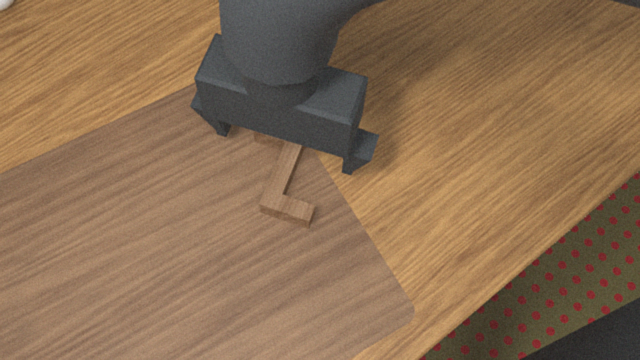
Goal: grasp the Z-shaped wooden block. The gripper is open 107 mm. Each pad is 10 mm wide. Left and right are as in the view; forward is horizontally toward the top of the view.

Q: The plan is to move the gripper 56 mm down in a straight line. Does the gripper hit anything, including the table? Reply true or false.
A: true
